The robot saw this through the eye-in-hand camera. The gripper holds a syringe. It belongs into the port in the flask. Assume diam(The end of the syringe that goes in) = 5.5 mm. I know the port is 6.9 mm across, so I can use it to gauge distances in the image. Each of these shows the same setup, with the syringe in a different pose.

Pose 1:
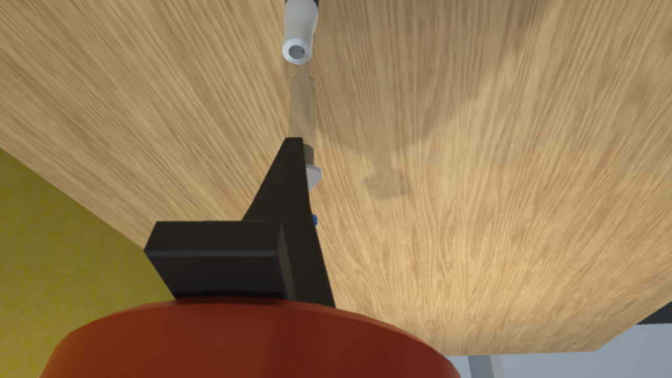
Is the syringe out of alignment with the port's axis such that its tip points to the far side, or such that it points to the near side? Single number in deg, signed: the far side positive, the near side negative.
-6.7
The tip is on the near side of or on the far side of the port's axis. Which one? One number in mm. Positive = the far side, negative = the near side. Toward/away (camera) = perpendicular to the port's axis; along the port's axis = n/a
0.1
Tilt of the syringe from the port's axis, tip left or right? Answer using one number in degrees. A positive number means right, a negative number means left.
-2.7
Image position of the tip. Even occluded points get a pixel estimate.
(304, 57)
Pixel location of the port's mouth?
(296, 52)

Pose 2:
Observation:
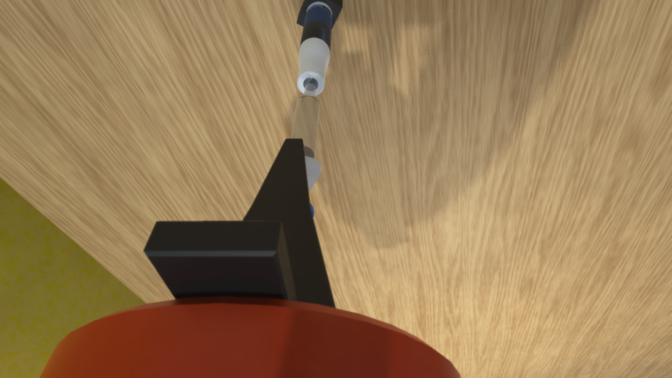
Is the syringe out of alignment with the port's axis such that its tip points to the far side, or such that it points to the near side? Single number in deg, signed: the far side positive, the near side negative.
0.0
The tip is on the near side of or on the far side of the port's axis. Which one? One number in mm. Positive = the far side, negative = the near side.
0.0
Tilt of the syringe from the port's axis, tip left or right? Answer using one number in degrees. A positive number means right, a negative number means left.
0.0
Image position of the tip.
(310, 87)
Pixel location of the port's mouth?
(310, 84)

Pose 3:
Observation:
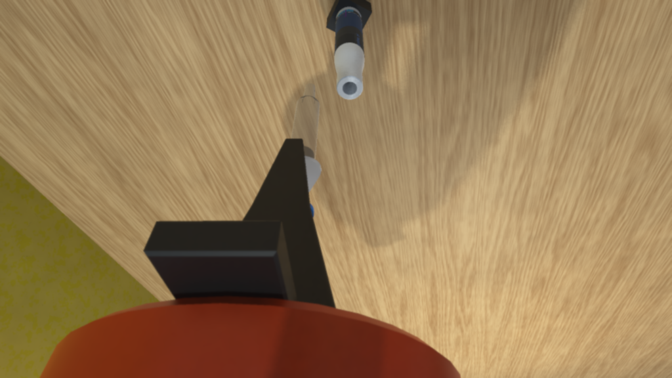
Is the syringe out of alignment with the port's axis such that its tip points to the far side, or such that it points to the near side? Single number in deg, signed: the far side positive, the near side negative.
0.0
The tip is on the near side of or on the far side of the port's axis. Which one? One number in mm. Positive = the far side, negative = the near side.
-3.1
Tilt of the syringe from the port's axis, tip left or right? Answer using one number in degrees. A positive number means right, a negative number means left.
0.0
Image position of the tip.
(310, 87)
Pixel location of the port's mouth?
(349, 88)

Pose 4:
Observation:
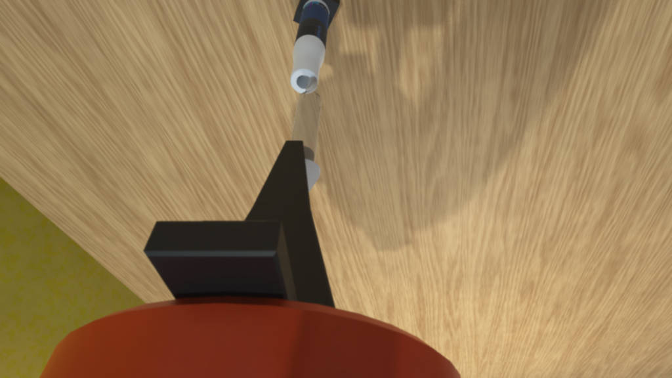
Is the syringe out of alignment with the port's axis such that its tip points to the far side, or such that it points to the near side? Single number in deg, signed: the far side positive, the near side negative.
-3.9
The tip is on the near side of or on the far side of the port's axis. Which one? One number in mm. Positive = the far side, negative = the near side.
-1.6
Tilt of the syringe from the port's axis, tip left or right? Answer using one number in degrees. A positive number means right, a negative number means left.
0.1
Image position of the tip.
(312, 81)
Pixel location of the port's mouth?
(304, 82)

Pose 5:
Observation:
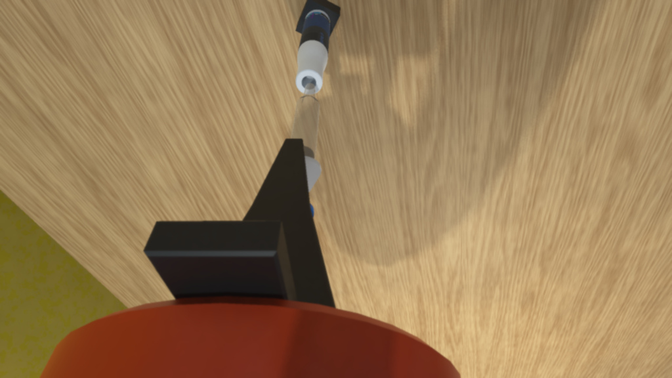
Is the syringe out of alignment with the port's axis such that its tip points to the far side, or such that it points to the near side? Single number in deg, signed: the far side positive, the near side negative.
-3.4
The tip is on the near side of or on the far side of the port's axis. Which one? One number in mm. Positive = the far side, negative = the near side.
-0.8
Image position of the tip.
(310, 87)
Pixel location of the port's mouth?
(308, 82)

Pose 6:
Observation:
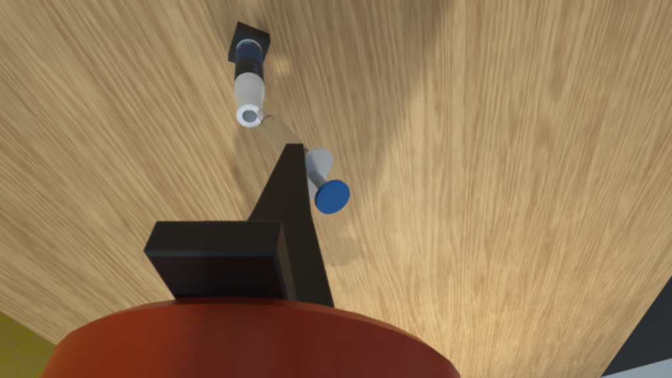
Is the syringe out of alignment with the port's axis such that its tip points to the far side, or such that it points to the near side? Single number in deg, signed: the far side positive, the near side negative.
8.6
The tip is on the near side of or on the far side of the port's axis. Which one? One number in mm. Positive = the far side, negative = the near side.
-4.2
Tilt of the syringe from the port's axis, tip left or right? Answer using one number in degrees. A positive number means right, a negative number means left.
-16.1
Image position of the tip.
(260, 113)
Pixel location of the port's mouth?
(249, 116)

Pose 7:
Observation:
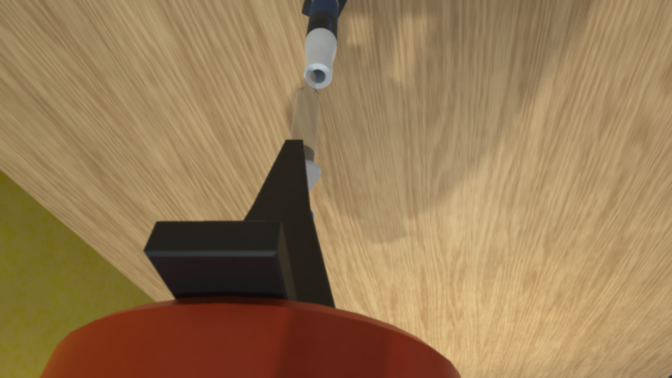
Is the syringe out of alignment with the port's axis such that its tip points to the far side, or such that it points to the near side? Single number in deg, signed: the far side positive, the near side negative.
-5.5
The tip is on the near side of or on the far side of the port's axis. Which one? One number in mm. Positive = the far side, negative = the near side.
-1.1
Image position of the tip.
(310, 75)
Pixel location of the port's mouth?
(317, 76)

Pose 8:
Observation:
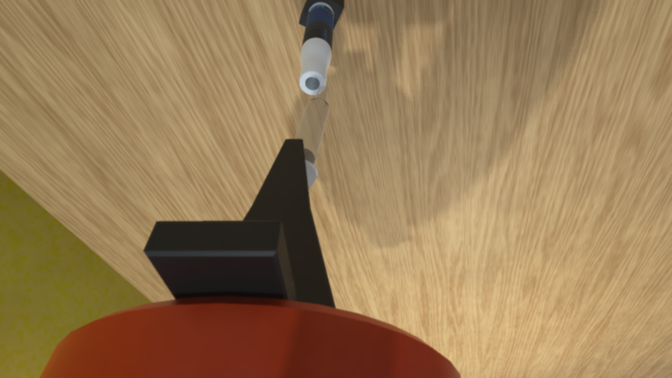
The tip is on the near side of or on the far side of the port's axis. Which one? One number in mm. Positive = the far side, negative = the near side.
-1.1
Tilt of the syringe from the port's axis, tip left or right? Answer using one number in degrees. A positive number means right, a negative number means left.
6.6
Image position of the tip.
(323, 90)
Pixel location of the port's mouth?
(312, 83)
